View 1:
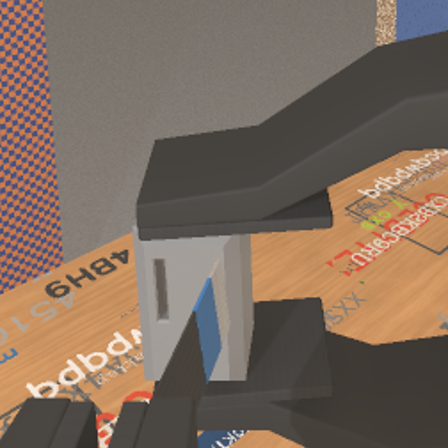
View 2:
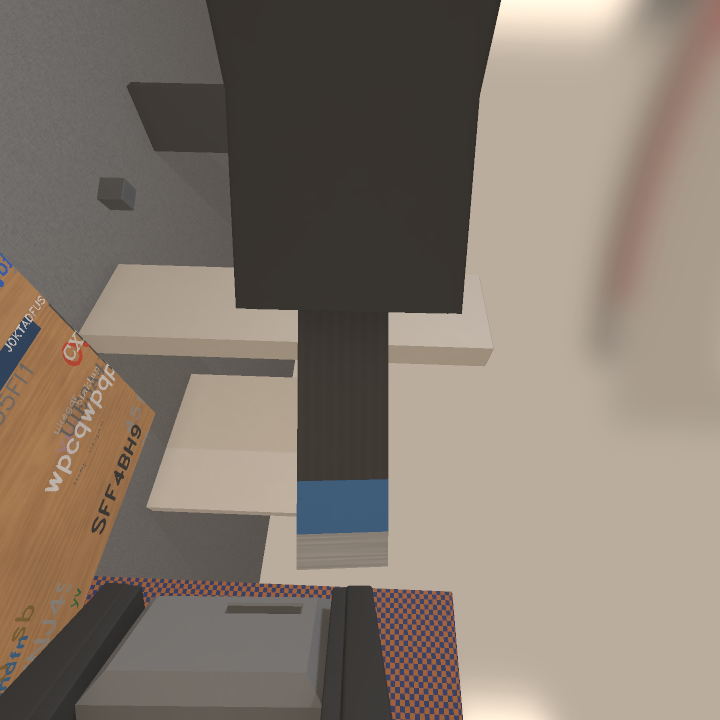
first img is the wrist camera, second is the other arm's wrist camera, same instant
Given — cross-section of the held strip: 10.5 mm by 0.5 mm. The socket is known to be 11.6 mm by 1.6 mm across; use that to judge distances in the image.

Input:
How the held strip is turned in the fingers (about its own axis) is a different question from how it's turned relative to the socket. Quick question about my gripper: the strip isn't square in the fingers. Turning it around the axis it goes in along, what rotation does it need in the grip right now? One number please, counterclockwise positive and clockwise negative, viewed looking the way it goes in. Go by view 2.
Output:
-5°
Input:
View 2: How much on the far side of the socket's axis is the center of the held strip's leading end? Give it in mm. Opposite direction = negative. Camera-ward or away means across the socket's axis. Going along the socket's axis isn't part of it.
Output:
-15.3
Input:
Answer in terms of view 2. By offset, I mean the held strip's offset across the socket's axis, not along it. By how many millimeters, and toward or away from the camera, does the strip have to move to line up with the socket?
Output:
15.3 mm away from the camera.
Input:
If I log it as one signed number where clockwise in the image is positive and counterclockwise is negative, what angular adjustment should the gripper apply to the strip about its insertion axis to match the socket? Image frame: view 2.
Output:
5°
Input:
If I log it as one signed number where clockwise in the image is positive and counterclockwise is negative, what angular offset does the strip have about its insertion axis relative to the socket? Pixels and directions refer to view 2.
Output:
-5°
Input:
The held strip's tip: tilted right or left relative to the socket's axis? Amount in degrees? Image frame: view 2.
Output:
left, 1 deg
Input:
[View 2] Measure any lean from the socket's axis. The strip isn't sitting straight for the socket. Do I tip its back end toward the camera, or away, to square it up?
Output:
Toward
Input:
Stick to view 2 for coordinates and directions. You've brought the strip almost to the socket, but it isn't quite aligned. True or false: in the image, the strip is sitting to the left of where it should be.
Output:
False
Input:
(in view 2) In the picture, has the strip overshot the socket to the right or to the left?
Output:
It has overshot to the right.
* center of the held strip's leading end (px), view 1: [223, 292]
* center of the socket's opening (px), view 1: [161, 291]
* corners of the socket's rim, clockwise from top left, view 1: [154, 260], [163, 260], [168, 321], [158, 321]
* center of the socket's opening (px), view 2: [263, 608]
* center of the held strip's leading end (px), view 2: [342, 567]
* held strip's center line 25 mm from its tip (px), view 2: [343, 349]
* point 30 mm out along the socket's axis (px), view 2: [257, 420]
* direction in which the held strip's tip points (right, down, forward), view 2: [0.00, 1.00, -0.01]
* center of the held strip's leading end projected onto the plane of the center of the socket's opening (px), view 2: [342, 694]
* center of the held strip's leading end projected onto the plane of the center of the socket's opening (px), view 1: [239, 220]
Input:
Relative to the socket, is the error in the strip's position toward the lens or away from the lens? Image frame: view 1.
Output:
Toward the lens
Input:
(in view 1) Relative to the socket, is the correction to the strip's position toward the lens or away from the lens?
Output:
Away from the lens
